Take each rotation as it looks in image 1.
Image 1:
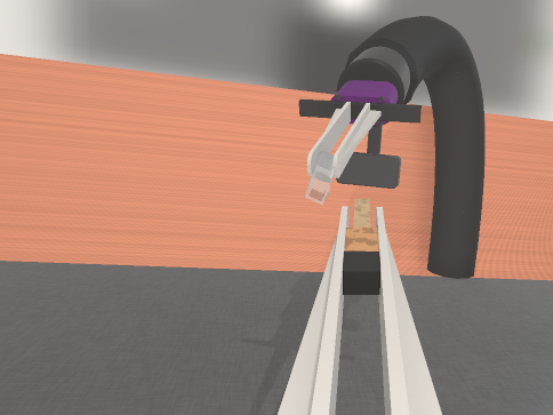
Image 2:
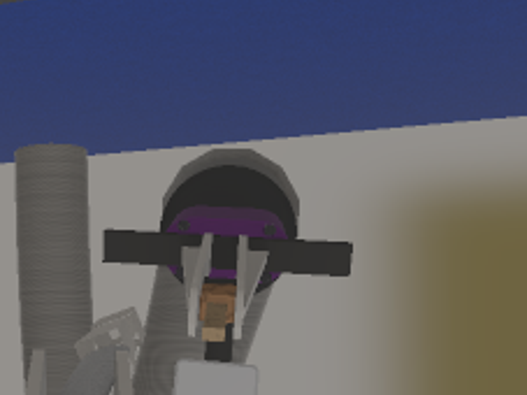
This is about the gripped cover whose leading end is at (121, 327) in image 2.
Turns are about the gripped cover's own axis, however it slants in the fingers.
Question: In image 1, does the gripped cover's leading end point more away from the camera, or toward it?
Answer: toward

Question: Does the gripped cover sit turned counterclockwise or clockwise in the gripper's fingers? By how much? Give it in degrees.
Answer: 24 degrees clockwise

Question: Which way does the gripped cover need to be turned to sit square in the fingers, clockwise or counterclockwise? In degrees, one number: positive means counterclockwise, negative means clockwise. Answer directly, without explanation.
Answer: 24
